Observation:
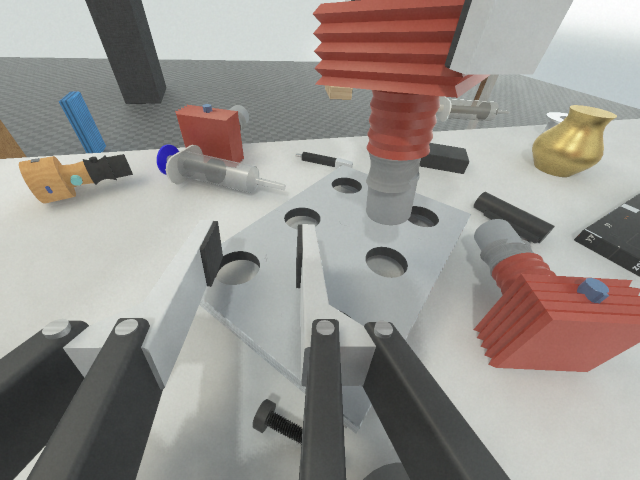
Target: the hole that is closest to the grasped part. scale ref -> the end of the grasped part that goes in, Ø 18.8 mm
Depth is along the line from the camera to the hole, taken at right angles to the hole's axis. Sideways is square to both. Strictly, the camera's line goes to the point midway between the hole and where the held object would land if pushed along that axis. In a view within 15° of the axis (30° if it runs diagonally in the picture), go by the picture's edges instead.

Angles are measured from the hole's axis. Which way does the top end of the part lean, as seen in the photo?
Left

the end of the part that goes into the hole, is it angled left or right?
right

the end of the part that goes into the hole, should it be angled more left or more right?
left

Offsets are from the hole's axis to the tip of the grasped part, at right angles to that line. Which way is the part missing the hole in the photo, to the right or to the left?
It's missing it to the left.

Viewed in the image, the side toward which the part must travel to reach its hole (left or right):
Right

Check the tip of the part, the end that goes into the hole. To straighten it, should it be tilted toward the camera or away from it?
Away from it
